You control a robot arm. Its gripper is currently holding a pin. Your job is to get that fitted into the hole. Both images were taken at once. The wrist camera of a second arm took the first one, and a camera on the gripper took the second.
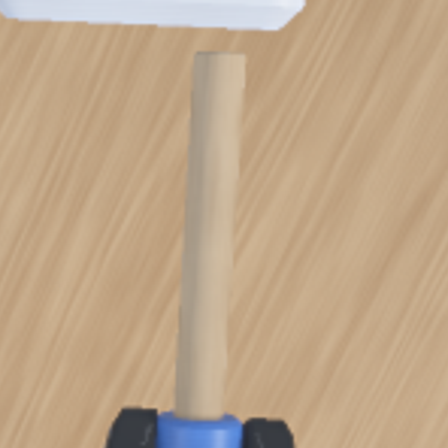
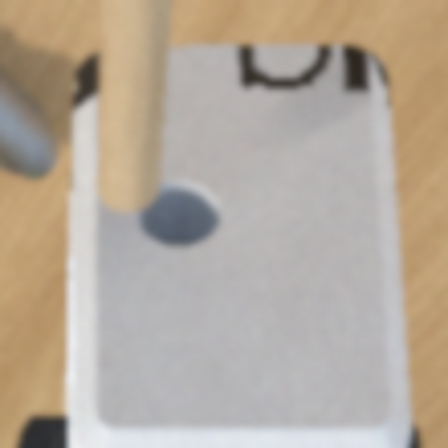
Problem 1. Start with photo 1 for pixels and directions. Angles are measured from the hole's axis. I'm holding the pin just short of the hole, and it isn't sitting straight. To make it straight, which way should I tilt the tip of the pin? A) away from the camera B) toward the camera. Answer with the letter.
B

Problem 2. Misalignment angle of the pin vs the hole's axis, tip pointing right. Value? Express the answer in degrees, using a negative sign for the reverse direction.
-1

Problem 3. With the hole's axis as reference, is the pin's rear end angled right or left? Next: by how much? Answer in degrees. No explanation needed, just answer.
1° right

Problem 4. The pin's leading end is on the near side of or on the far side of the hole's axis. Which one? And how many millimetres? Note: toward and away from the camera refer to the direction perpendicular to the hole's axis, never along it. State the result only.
0.6 mm to the far side
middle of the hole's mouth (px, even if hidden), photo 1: [178, 20]
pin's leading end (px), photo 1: [220, 53]
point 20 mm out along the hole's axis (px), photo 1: [161, 253]
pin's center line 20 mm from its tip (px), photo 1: [205, 285]
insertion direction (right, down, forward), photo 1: [0.04, -0.94, -0.34]
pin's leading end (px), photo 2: [127, 187]
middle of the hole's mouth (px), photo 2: [178, 213]
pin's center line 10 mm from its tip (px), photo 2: [132, 92]
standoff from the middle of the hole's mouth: 2.5 mm
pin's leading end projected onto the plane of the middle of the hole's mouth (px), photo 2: [126, 212]
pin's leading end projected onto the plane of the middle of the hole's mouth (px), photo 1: [222, 22]
